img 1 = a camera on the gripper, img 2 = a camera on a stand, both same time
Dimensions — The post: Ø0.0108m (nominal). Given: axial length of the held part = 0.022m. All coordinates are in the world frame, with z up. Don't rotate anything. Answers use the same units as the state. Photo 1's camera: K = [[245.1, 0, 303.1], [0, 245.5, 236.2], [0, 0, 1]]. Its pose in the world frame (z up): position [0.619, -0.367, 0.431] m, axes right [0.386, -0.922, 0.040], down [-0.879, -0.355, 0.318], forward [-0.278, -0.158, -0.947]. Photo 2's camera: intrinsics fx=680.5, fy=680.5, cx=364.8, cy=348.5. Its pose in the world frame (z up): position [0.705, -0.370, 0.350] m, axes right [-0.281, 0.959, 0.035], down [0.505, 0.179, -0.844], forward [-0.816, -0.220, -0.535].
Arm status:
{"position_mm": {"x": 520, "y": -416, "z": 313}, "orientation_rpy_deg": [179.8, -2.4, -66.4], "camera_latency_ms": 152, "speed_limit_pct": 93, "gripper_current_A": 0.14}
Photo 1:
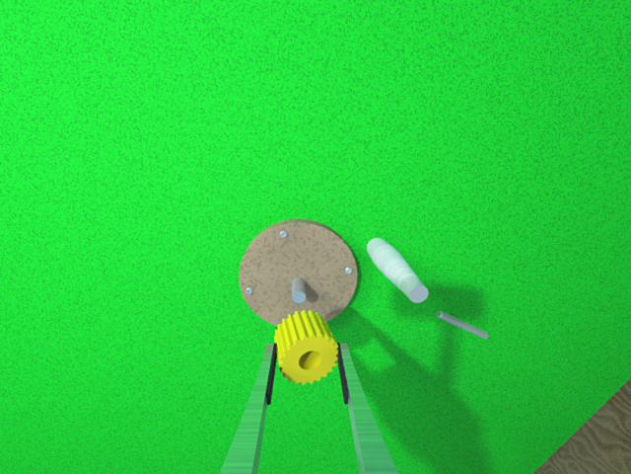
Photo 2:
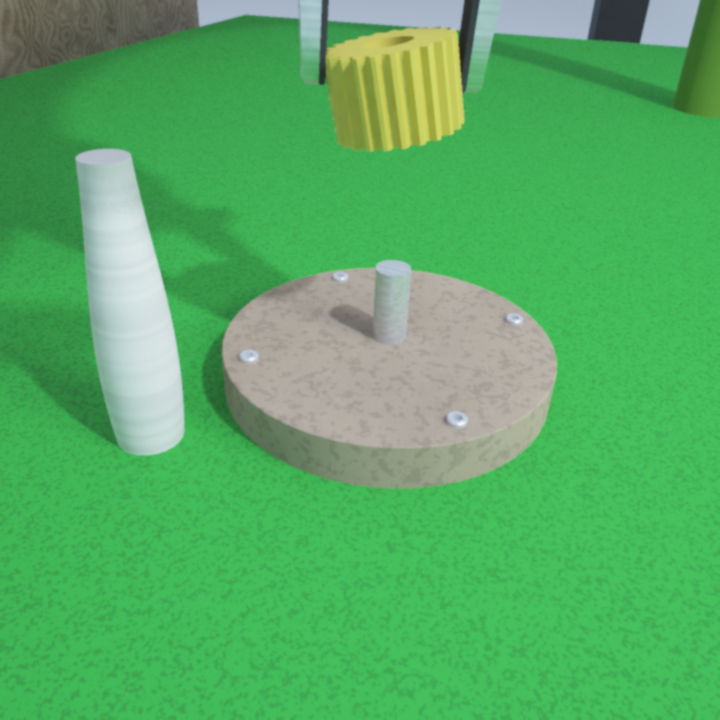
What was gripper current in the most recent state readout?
0.14 A

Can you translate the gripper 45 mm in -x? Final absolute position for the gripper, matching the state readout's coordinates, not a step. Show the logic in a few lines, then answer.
Now at {"x": 520, "y": -416, "z": 313}
Move by {"x": -45, "y": 0, "z": 0}
x: 520 - 45 = 475
y: -416 + 0 = -416
z: 313 + 0 = 313
Answer: {"x": 475, "y": -416, "z": 313}

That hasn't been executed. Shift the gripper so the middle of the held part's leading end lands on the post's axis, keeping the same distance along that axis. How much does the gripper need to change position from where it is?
{"x": 0, "y": 1, "z": 0}
